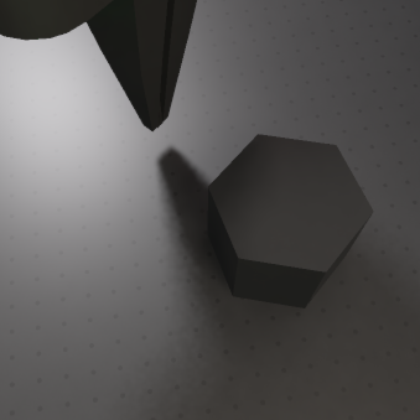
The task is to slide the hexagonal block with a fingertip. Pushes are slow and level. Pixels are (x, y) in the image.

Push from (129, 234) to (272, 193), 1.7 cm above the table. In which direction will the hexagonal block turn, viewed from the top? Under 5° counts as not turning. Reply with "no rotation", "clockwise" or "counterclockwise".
clockwise
